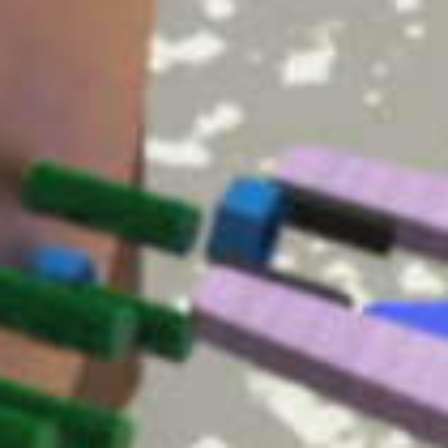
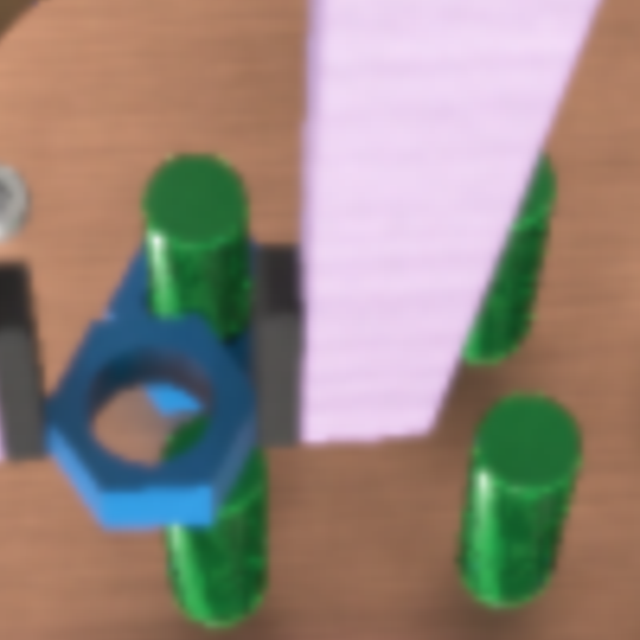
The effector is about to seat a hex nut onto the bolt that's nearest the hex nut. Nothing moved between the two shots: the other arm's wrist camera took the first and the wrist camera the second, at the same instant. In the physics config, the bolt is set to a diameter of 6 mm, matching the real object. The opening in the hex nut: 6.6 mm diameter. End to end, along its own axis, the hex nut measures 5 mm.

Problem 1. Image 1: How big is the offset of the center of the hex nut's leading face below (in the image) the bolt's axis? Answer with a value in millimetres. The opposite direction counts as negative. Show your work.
Leading end at (223, 223), bolt at (192, 232)
Gap along the axis ≈ 2.2 mm
Pushed straight on, it lands at (203, 217)
Its miss has a component of 17.7 px toward the top of the picture
Scale that way ≈ 9.64 px/mm
Offset = 17.7 / 9.64 = 1.8 mm
=> -1.8
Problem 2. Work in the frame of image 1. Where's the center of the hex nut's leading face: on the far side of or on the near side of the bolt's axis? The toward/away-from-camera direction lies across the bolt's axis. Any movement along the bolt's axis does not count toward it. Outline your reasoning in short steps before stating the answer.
Image 1: leading end at (223, 223), bolt at (192, 232)
Image 2: leading end at (153, 443), bolt at (213, 462)
Let g be the gap along the axis, d the offset away from image 1's camera, and s the offset downward in image 1
s ≈ -1.8 mm
In image 1 it looks 2.9 mm out along the axis: 0.96 g + 0.29 d = 2.9
In image 2 it looks -3.1 mm across the axis (right is positive): -0.74 d + 0.67 s = -3.1
Solving: g = 2.2 mm, d = 2.6 mm
=> Far side
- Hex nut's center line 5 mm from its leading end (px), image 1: (267, 237)
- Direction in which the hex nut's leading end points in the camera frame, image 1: [-0.92, -0.28, 0.26]
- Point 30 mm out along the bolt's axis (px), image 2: (200, 212)
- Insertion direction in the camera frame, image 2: [0.00, 0.27, 0.96]
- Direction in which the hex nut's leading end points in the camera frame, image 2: [-0.01, 0.30, 0.95]
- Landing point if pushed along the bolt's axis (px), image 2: (154, 459)
